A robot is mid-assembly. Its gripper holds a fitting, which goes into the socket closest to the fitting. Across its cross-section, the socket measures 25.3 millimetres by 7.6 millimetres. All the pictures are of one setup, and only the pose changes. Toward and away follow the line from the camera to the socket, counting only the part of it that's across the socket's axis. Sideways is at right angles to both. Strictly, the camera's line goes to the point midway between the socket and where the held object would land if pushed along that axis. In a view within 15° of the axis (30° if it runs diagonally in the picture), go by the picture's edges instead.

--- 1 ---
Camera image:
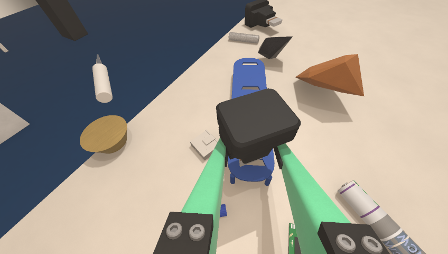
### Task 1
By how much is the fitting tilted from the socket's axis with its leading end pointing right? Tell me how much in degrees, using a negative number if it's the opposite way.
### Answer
0
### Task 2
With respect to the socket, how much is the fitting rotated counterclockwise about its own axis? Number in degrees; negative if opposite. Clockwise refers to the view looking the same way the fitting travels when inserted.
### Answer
25
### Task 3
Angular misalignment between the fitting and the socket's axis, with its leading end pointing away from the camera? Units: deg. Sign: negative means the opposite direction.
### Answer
0
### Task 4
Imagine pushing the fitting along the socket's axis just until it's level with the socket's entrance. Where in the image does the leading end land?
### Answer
(249, 160)

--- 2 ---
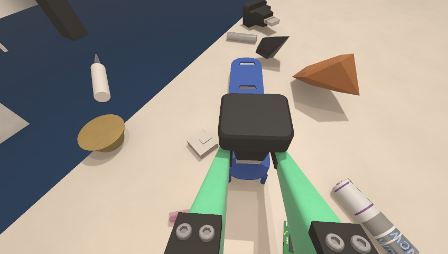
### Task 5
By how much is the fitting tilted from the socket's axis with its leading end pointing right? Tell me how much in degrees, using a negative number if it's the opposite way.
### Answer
0
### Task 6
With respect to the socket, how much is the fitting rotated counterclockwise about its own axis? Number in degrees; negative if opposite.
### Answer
0
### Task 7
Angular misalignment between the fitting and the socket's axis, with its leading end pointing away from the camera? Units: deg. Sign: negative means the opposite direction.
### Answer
0
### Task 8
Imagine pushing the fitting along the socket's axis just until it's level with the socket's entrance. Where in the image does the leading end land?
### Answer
(248, 160)

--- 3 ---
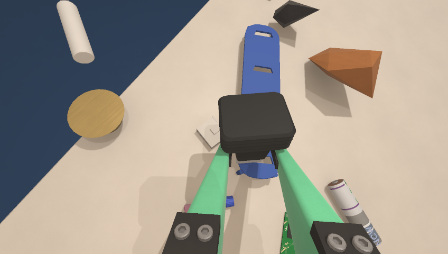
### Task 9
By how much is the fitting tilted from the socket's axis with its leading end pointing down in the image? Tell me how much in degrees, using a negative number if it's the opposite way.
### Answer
21
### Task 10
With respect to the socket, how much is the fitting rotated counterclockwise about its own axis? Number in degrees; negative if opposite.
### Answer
8
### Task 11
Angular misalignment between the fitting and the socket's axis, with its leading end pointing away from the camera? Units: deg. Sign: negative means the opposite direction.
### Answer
0
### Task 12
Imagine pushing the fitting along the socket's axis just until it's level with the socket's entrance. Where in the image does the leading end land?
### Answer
(247, 160)

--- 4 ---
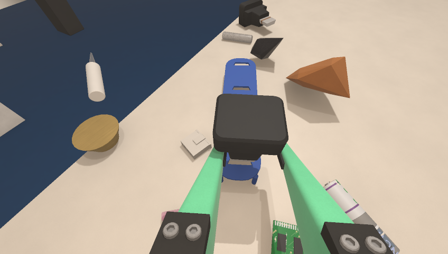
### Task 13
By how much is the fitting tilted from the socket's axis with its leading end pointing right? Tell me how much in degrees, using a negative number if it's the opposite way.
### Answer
-2
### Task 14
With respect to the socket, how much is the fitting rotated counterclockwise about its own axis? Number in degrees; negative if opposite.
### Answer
0
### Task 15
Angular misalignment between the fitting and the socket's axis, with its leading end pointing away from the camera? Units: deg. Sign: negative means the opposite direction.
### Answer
2
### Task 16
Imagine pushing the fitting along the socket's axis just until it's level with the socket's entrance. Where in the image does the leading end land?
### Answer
(241, 160)

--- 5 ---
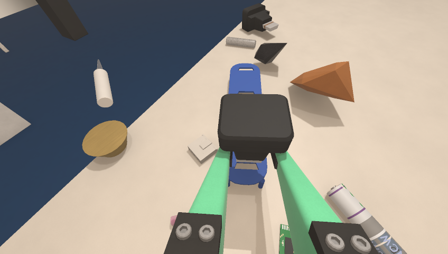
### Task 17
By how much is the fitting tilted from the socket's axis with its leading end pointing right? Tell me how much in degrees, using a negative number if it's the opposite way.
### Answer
0
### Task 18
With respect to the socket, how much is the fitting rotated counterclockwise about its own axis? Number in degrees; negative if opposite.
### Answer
0
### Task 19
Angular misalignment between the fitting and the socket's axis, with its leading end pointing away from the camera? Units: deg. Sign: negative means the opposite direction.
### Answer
1
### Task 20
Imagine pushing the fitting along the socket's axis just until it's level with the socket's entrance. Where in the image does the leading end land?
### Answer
(247, 164)

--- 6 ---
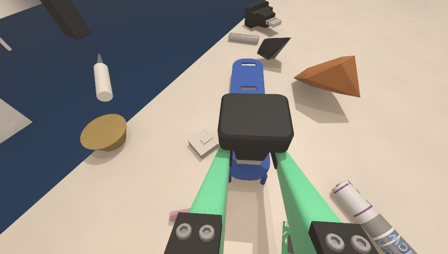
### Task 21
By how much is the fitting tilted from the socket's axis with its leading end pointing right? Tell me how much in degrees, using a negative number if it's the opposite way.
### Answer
0
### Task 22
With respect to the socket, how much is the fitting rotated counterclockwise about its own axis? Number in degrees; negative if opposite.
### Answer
0
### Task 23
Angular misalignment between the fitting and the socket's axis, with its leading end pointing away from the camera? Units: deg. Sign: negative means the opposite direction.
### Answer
0
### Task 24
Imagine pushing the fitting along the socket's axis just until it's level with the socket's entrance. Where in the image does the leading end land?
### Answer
(248, 160)

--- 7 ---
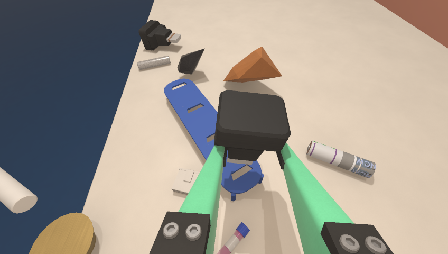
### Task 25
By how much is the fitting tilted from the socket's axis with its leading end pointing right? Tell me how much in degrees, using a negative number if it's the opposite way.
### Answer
-6
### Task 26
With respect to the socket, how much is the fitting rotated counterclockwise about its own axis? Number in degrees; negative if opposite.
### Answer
-36
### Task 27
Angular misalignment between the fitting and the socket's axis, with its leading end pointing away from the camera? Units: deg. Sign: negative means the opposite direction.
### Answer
-3
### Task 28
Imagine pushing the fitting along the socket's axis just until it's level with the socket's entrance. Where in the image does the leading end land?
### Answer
(238, 167)

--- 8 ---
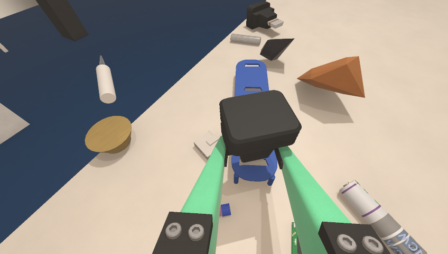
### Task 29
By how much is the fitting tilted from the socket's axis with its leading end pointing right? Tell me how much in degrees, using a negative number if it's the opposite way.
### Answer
0
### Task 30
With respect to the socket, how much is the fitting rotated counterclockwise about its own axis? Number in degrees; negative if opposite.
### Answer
16
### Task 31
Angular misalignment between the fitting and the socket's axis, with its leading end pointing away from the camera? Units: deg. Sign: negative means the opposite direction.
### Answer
0
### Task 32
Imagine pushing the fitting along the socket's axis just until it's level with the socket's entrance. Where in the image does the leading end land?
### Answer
(250, 161)
